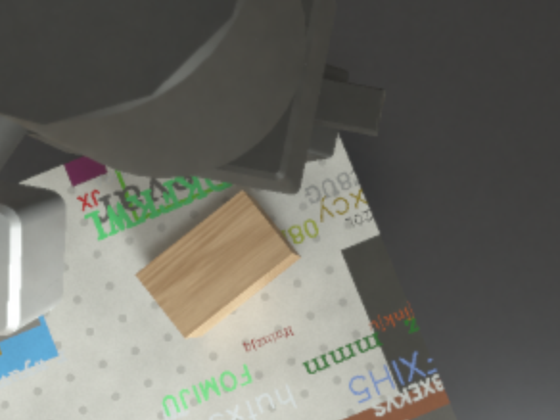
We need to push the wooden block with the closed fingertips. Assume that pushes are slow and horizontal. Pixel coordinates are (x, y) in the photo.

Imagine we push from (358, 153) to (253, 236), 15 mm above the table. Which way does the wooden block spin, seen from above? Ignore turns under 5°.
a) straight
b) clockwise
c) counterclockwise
a
